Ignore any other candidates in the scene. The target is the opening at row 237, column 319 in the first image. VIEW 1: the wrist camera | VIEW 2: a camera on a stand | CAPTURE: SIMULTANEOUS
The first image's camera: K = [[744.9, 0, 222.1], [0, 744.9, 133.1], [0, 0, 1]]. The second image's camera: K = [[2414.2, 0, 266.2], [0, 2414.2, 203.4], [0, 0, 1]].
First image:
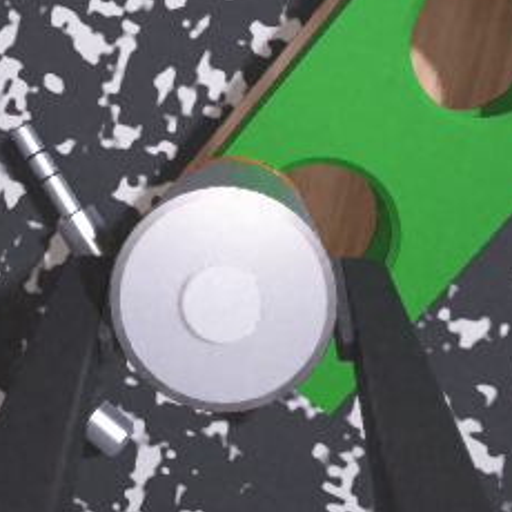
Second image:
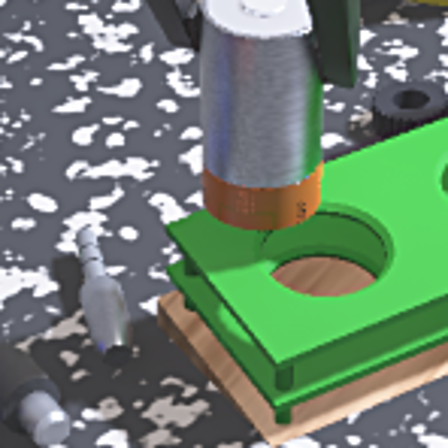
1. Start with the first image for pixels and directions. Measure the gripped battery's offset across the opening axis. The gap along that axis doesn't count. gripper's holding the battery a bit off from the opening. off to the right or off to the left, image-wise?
to the left

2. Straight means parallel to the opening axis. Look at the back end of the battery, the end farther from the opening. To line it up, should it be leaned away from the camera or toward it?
Away

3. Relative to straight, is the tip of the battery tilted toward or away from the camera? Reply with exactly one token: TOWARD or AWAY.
AWAY

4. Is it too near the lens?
Yes
